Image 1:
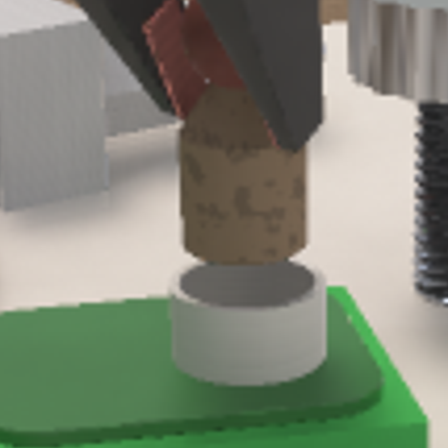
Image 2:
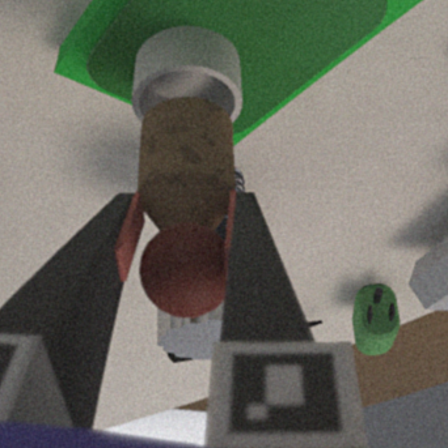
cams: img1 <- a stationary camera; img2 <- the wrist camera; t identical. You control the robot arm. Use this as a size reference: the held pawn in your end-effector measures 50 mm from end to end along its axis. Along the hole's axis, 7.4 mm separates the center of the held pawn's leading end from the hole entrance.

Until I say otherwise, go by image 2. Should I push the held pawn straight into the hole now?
Yes. It's lined up and straight, so guide it straight in.
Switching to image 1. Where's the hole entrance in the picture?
x=247, y=280
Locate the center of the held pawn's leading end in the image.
x=245, y=243
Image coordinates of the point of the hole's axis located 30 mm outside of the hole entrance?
x=243, y=125
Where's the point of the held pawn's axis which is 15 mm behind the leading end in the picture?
x=243, y=165
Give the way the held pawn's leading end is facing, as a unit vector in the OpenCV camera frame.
[0.04, 0.90, 0.44]
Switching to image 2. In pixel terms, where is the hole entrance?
x=186, y=104
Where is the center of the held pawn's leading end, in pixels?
x=187, y=126
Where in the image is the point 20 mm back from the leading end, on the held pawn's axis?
x=186, y=192
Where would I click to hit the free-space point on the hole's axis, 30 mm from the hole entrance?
x=185, y=202
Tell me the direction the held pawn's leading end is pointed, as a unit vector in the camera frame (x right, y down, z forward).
[-0.07, -0.86, 0.50]
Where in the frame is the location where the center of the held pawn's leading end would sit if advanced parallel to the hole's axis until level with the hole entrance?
x=187, y=104
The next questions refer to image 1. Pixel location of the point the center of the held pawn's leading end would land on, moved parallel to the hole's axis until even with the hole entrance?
x=246, y=281
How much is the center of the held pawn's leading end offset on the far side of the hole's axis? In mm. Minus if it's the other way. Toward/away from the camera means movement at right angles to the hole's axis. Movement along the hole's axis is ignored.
0.0
